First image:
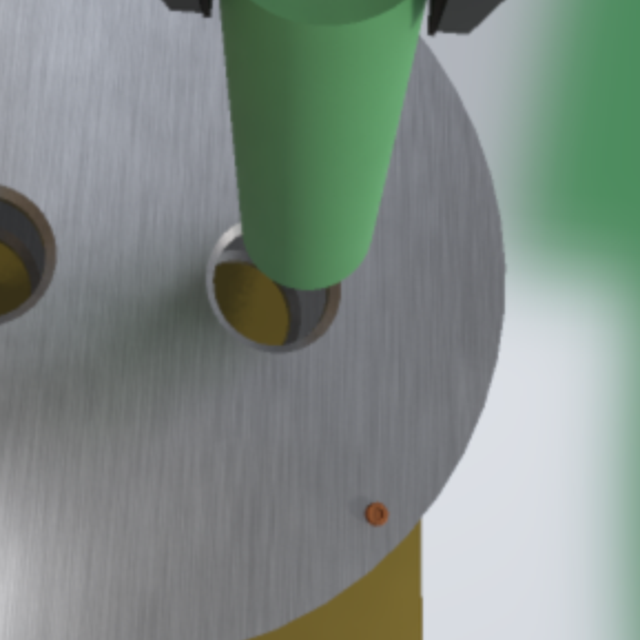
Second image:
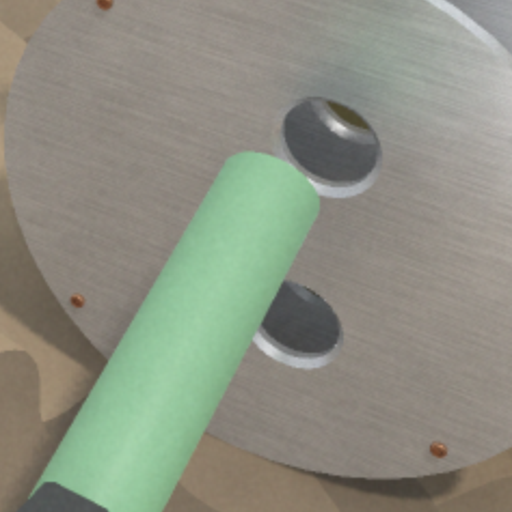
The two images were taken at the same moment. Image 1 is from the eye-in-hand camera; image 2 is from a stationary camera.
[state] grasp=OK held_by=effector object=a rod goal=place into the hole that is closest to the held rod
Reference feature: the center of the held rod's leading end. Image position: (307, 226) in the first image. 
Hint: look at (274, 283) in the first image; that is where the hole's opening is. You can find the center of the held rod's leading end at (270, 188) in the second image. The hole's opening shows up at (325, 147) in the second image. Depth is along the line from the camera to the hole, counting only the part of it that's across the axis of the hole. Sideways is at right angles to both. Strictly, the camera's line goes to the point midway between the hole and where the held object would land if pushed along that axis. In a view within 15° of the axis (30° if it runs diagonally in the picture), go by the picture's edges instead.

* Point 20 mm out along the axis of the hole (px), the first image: (302, 259)
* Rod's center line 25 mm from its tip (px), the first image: (309, 184)
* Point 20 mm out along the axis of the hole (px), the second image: (298, 186)
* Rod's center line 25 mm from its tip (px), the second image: (230, 262)
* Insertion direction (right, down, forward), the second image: [0.51, -0.44, 0.74]
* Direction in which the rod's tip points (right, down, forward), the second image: [0.50, -0.66, 0.56]
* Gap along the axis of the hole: 2.40 cm
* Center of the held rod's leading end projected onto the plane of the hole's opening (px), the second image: (304, 142)
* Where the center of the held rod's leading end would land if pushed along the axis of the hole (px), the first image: (273, 257)

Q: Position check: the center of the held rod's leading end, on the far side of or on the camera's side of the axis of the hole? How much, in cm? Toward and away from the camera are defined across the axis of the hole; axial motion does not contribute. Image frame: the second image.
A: 0.24 cm to the far side

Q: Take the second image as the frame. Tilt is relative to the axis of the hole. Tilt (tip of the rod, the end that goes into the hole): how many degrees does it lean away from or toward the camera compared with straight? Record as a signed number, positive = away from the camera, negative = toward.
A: -16°

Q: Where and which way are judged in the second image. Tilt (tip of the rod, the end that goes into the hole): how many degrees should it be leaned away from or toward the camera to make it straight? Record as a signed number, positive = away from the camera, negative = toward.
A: 16°
